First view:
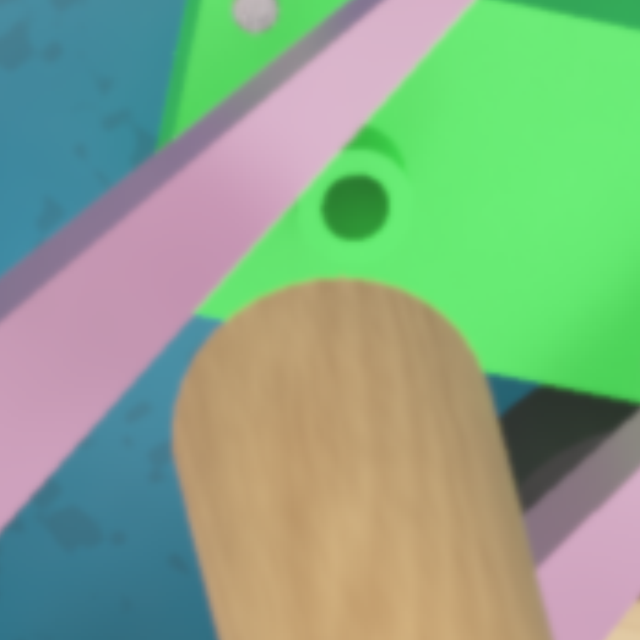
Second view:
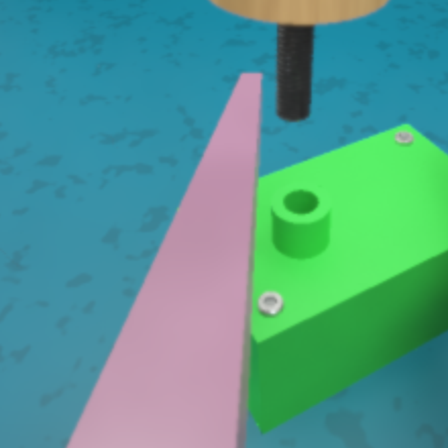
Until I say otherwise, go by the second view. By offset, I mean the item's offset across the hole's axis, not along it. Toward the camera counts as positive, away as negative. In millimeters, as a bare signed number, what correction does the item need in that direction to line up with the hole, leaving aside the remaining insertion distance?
-7.4

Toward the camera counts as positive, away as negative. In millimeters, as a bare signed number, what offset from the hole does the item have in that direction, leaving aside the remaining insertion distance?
7.4

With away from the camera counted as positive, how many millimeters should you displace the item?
7.4 mm

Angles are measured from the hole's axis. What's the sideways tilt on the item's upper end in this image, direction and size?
Right, 2°

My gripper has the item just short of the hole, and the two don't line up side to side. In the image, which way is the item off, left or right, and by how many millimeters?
Left, 1.4 mm

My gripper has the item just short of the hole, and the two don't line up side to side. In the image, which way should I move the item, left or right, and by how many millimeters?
Right, 1.4 mm

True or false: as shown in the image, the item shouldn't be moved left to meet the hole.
True
